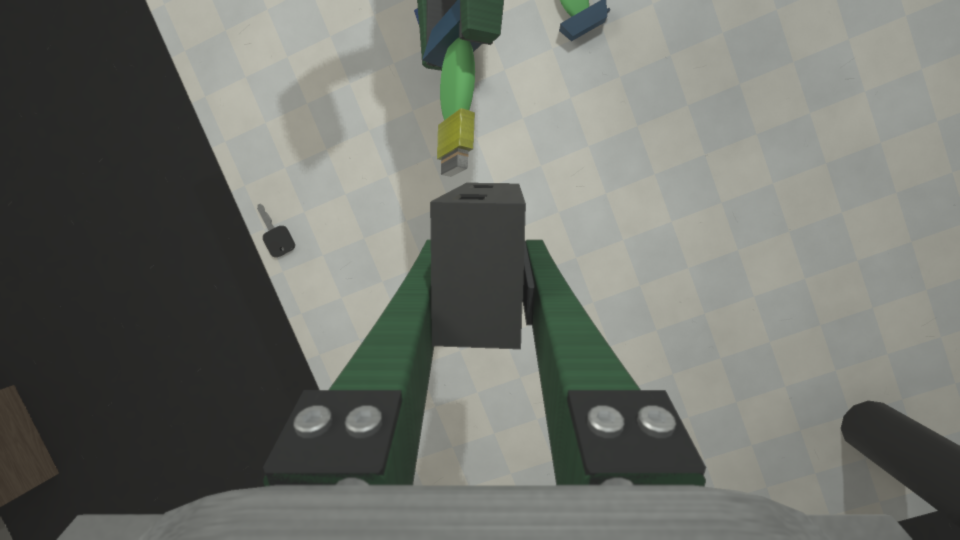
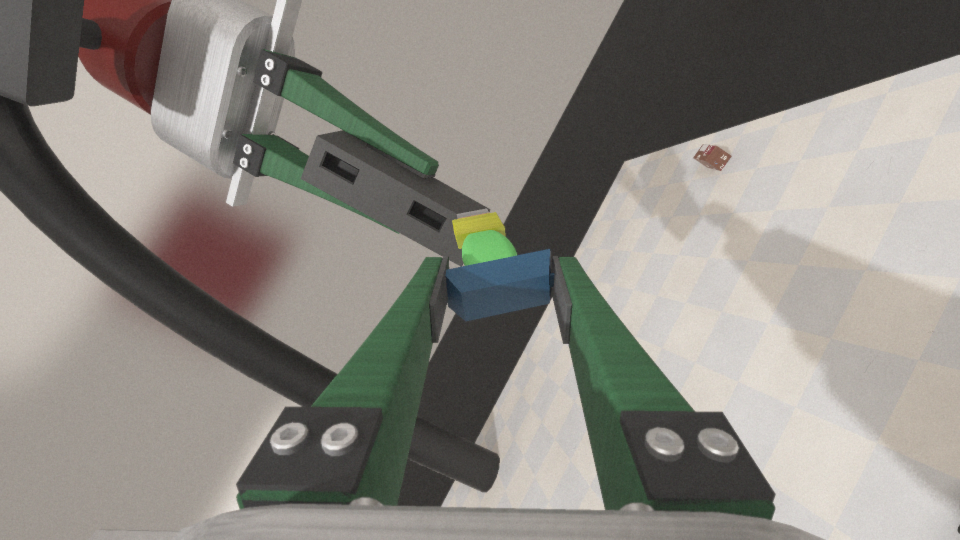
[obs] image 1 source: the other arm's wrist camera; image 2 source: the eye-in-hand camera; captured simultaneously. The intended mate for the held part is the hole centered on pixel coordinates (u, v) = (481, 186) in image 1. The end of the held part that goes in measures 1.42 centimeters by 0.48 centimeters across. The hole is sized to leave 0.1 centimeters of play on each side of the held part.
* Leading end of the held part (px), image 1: [453, 172]
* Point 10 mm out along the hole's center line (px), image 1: [482, 158]
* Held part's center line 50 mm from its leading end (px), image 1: [458, 56]
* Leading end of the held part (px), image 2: [472, 215]
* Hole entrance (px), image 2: [426, 216]
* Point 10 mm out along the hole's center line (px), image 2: [421, 222]
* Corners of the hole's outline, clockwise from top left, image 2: [414, 201], [444, 218], [438, 230], [408, 214]
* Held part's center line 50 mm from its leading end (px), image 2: [495, 271]
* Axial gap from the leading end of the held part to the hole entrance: 4.5 mm
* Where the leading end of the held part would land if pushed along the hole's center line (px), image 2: [473, 213]
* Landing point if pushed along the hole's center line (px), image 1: [453, 183]
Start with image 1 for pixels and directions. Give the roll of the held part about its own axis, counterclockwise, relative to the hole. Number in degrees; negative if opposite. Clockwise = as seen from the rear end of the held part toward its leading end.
+36
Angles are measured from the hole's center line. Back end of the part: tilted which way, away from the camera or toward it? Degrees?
Away from the camera, 19°
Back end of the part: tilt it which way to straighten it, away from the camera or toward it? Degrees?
Toward the camera, 19°
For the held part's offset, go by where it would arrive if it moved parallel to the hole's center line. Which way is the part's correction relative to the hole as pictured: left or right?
Right
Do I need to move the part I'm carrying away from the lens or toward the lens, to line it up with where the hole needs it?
I need to move it toward the lens.
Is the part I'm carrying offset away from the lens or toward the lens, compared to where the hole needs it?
It's offset away from the lens.
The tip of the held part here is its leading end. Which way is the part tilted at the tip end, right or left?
Left
